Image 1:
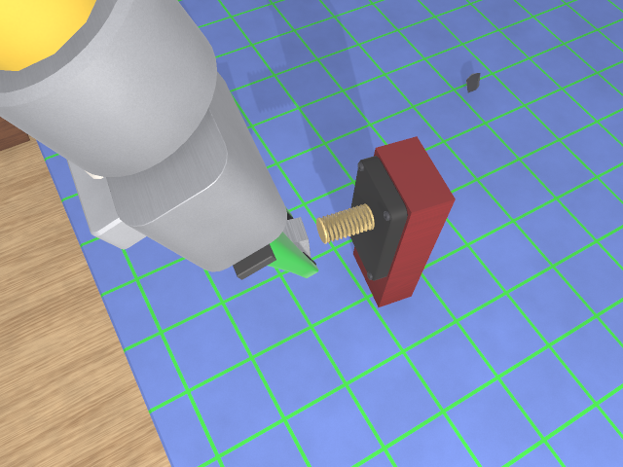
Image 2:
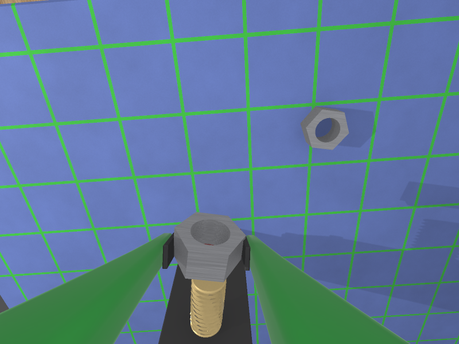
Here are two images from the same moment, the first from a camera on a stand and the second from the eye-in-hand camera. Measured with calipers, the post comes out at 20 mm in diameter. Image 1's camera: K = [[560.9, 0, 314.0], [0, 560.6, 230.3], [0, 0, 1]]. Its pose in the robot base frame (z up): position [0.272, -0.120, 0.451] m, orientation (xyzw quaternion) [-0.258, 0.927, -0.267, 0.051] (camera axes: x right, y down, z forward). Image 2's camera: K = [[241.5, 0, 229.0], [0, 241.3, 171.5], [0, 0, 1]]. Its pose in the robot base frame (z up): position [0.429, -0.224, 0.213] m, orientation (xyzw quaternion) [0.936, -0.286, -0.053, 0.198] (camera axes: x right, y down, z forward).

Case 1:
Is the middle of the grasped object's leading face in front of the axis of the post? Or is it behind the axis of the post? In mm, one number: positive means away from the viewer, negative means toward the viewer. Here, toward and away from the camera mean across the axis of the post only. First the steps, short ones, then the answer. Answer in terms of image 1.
Image 1: leading end at (304, 240), post at (320, 231)
Image 2: leading end at (206, 256), post at (209, 277)
Let g be the gap along the axis, d the offset away from image 1's camera, and s the offset downward in image 1
s ≈ 2.5 mm
In image 1 it looks 13.0 mm out along the axis: 0.97 g + 0.23 d = 13.0
In image 2 it looks -2.0 mm across the axis (right is positive): 0.49 d - 0.87 s = -2.0
Solving: g = 13.3 mm, d = 0.4 mm
Answer: 0.4
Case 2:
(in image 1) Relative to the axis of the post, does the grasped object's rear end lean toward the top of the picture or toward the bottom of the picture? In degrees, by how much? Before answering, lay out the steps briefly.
Leading end at (304, 240)
10 mm back along its center line: (290, 243)
If it were straight, that would be at (290, 244)
The difference has a component of 0.9 px toward the top of the picture
At about 1.43 px/mm, that's 0.9 / 1.43 = 0.6 mm
Its rear end leans asin(0.6 / 10) = 3° that way, so its leading end points toward the bottom of the picture
Answer: Up, 3°
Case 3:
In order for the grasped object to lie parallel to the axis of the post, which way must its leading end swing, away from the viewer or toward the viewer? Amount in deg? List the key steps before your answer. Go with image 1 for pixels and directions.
If it were straight, the grasped object would be seen about 78° from end-on
It's seen about 80° from end-on
Its rear end leans 80 - 78 = 2° away from the viewer, so its leading end points toward the viewer
Answer: Away, 2°
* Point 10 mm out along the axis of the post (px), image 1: (307, 235)
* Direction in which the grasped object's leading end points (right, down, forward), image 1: [0.96, -0.23, 0.19]
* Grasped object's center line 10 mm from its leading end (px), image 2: (209, 242)
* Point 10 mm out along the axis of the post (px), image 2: (210, 263)
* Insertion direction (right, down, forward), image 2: [-0.08, 0.91, 0.40]
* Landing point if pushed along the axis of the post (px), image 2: (205, 275)
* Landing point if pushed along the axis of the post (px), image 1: (321, 234)
